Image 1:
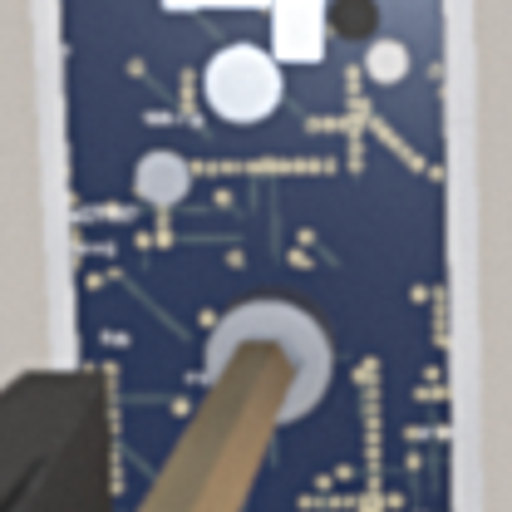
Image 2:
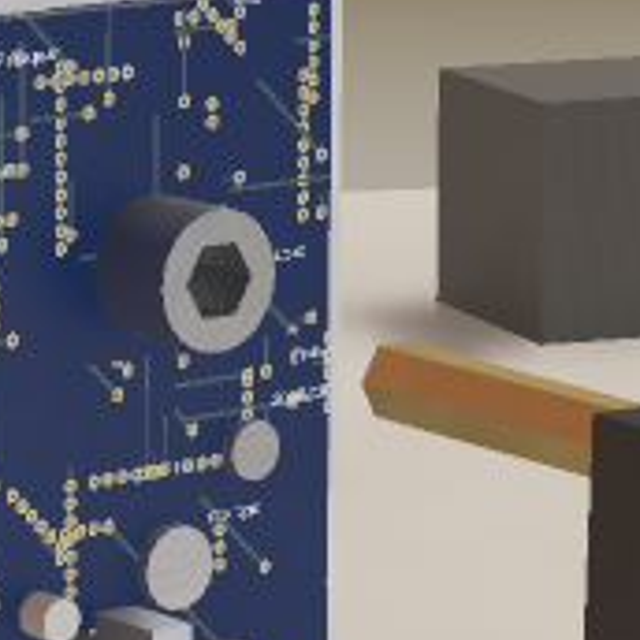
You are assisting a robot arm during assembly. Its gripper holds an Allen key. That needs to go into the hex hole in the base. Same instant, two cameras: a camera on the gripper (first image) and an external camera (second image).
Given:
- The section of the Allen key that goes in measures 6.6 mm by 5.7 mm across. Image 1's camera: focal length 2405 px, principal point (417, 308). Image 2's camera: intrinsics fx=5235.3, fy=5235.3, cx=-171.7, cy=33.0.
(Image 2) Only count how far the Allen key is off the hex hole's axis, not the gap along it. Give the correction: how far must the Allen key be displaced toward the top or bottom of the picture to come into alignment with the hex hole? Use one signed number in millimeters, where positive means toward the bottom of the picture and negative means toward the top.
-4.4 mm
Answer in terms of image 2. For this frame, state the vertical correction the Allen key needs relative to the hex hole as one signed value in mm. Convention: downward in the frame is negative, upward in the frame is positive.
+4.4 mm
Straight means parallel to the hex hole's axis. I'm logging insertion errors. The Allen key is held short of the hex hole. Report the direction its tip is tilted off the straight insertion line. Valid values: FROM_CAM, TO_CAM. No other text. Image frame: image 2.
TO_CAM
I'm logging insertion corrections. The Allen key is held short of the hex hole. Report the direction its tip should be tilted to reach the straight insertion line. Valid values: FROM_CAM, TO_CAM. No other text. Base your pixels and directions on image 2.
FROM_CAM
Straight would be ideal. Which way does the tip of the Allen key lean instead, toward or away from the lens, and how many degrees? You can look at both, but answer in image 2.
Toward the lens, 2°
